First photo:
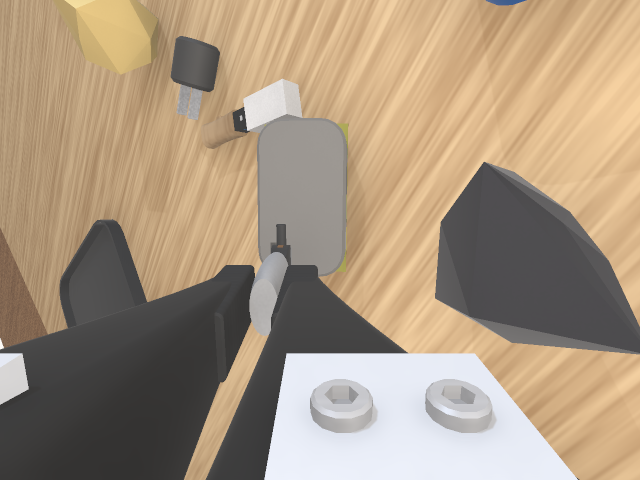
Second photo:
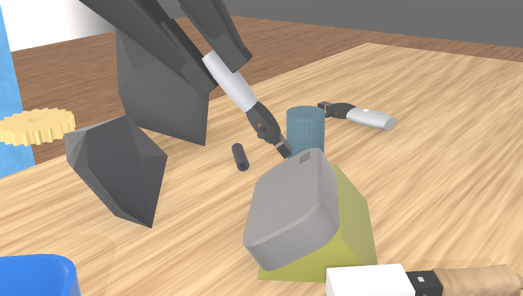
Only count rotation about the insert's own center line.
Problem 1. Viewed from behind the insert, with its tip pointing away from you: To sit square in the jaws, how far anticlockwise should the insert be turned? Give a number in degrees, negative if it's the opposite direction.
0
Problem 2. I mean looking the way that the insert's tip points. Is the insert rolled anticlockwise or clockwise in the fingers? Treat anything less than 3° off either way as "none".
none
